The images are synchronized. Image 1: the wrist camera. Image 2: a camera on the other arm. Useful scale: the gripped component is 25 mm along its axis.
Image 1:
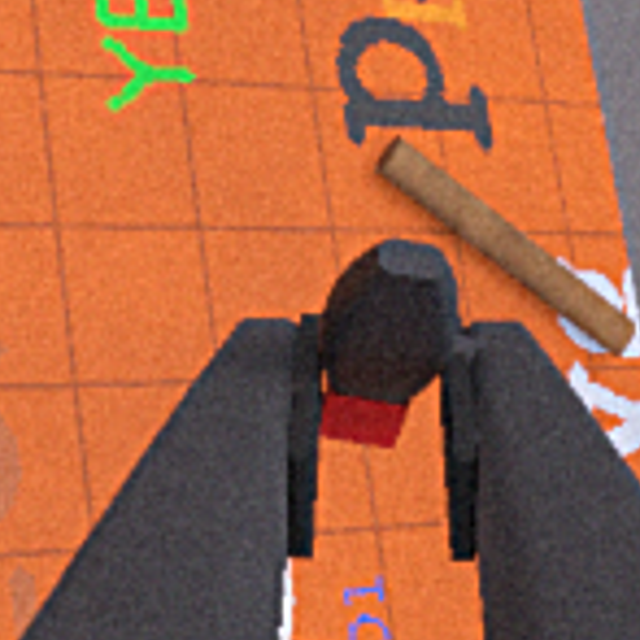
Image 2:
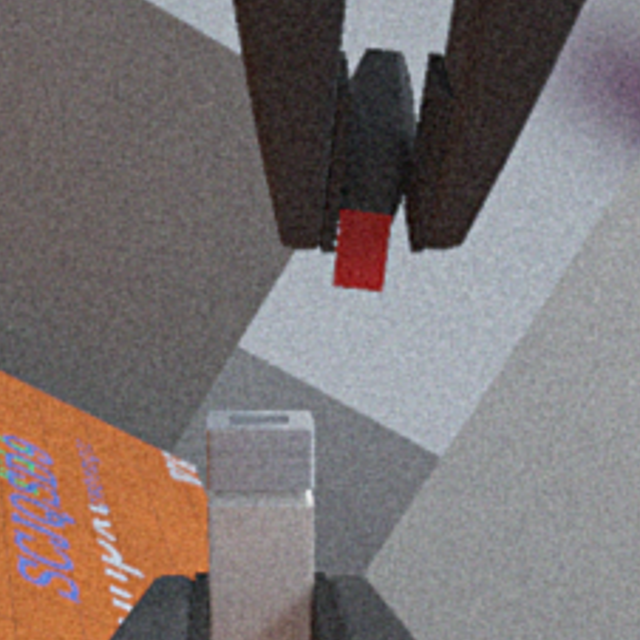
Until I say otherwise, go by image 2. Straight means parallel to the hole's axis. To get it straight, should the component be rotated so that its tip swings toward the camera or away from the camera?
Away from the camera
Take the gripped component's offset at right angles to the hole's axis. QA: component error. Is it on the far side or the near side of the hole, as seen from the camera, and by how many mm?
Far side, 9.3 mm
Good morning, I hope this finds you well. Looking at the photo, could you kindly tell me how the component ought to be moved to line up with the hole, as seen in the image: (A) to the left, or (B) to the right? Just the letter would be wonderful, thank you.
A
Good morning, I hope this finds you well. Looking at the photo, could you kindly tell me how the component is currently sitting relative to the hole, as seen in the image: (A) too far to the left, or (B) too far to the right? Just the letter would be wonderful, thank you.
B
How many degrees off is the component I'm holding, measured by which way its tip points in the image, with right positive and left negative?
-6°
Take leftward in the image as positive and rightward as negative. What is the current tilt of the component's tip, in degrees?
6°
